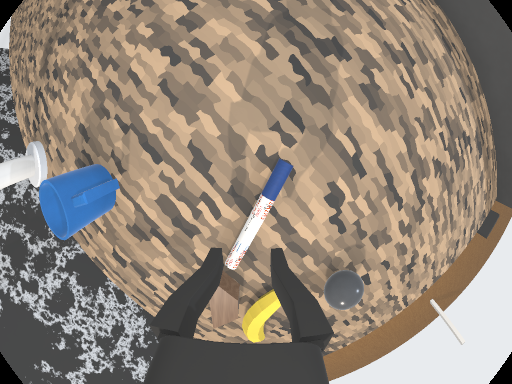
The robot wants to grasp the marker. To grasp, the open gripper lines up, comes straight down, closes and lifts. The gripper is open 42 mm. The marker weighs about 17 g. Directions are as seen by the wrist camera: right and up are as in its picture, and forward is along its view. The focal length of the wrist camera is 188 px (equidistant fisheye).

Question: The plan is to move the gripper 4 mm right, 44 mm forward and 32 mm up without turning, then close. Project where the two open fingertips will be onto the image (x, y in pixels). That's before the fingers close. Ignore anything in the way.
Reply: (232, 216) and (271, 215)

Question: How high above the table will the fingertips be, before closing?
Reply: 7 mm

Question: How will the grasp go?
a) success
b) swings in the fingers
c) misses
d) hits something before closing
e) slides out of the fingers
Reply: a

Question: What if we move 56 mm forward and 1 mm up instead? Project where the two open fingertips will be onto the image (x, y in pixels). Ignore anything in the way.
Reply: (231, 240) and (266, 240)

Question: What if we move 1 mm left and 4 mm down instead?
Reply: (221, 260) and (269, 261)

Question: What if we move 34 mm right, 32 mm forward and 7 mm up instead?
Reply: (260, 240) and (300, 239)

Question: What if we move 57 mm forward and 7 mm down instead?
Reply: (231, 246) and (266, 247)

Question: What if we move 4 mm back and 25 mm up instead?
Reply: (221, 231) and (271, 231)

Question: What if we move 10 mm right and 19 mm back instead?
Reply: (231, 265) and (285, 265)
